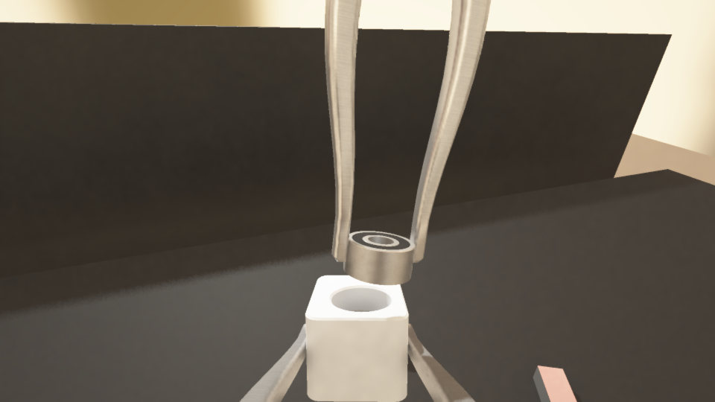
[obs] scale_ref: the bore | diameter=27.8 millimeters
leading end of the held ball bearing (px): [377, 271]
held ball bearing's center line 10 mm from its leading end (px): [380, 247]
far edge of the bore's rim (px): [362, 285]
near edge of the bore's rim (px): [360, 311]
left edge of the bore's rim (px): [331, 297]
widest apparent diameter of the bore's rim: 61 px
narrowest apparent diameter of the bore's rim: 25 px
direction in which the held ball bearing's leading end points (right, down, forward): [-0.11, 0.98, 0.17]
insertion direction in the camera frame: [0.00, 0.99, 0.14]
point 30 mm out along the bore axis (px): [361, 233]
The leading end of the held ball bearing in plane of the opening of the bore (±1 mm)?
no
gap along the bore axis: 19.1 mm
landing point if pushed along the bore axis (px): [376, 316]
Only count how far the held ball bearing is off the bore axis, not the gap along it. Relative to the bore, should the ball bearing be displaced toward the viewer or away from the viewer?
Away from the viewer
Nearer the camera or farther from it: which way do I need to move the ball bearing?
Farther from it.
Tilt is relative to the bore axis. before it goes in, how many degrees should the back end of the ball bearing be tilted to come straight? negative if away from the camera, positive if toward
-2°
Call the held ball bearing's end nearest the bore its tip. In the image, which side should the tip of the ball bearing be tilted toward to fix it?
Right
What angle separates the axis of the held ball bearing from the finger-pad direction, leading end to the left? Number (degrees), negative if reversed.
0
